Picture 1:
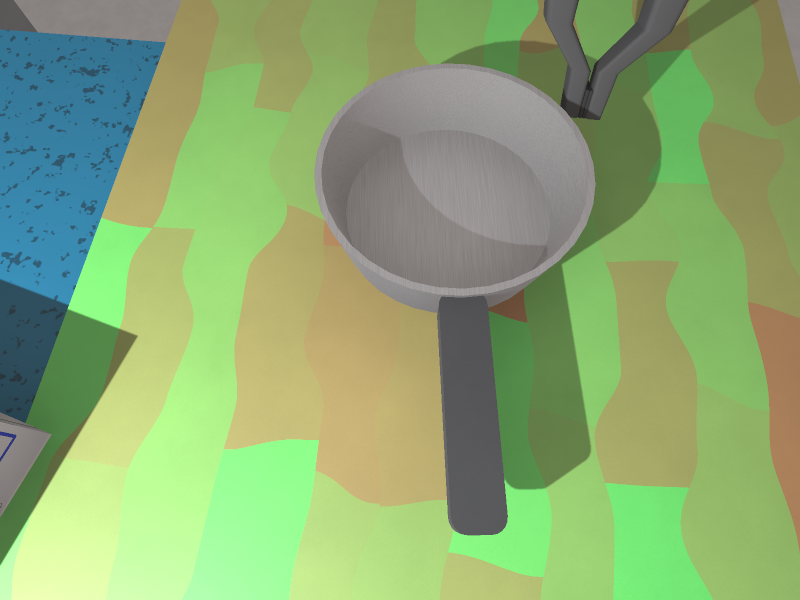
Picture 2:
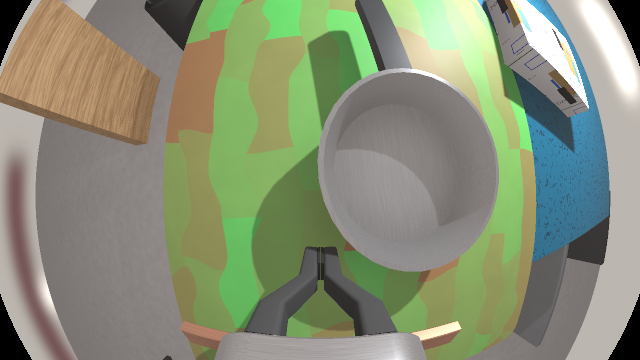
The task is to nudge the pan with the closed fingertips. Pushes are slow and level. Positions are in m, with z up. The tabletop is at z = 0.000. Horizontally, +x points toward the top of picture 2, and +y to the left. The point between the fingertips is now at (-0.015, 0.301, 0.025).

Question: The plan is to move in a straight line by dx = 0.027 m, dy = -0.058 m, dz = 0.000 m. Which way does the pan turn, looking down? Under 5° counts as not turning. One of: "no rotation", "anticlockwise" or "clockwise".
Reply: anticlockwise

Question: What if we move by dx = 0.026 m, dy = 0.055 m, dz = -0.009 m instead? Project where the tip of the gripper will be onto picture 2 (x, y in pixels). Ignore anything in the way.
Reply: (245, 215)
